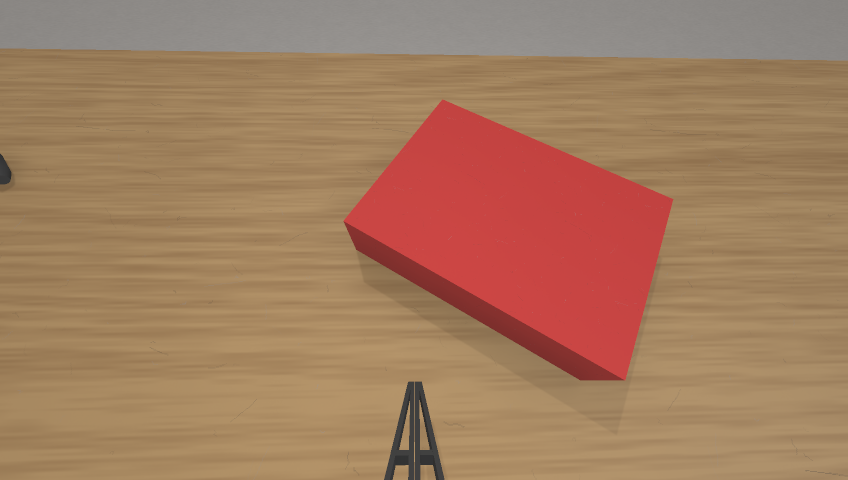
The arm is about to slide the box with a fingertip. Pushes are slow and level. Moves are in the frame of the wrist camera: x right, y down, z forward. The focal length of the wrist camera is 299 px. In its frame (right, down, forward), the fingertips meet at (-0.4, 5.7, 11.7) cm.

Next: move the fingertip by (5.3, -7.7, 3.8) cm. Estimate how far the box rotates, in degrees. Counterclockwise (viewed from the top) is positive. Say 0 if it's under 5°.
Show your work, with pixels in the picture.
The push goes from (414, 385) to (519, 201).
In the picture, it goes mostly up.
The center of mass is at (504, 226). Projected to the push's height, it's at (508, 219).
The push's line passes through the center of mass.
Pushing up, through the center of mass, slides it with almost no turn.
Answer: 0
